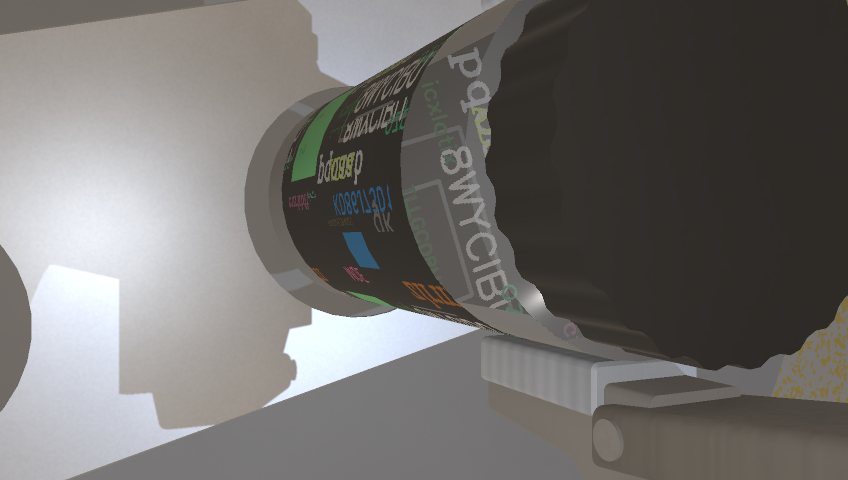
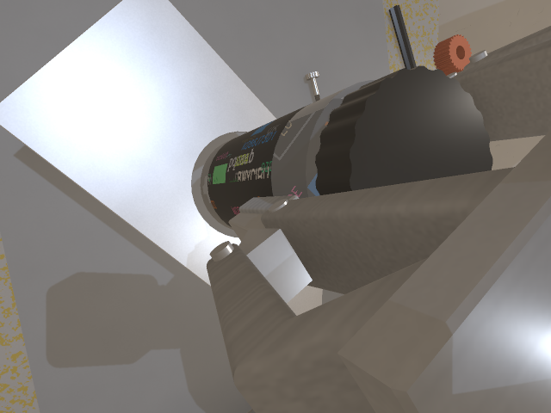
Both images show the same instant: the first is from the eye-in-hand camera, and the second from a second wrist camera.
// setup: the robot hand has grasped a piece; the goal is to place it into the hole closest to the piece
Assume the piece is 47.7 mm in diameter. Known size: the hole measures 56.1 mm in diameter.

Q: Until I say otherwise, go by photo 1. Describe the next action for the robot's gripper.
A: It's lined up and straight, so slide it straight in.
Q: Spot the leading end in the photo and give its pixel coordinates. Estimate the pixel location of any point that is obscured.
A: (366, 197)
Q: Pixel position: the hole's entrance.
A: (360, 201)
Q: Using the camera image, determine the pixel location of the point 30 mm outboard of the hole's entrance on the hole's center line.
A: (409, 195)
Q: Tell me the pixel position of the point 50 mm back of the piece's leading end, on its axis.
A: (459, 184)
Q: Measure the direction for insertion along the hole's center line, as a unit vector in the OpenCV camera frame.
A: [-0.41, 0.00, 0.91]
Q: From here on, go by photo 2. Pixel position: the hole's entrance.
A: (244, 184)
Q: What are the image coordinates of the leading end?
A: (245, 185)
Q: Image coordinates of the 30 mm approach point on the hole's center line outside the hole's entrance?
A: (268, 182)
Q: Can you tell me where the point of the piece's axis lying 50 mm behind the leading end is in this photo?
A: (292, 181)
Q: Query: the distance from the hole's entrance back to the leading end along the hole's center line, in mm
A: 2.9 mm
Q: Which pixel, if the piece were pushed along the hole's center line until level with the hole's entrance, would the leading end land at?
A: (243, 185)
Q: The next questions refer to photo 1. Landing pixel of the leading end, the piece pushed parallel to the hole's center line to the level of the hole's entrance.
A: (362, 198)
